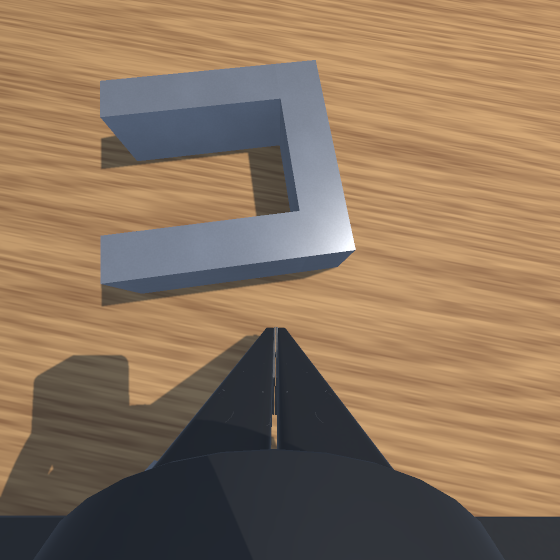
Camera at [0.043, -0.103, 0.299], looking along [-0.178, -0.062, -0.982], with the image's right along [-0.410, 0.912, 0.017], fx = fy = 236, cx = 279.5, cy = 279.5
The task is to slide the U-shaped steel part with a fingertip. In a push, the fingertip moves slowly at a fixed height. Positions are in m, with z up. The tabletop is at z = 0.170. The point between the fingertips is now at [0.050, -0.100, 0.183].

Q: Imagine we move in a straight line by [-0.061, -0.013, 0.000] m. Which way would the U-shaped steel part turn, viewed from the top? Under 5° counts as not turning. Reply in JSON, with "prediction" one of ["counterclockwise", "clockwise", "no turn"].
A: {"prediction": "counterclockwise"}
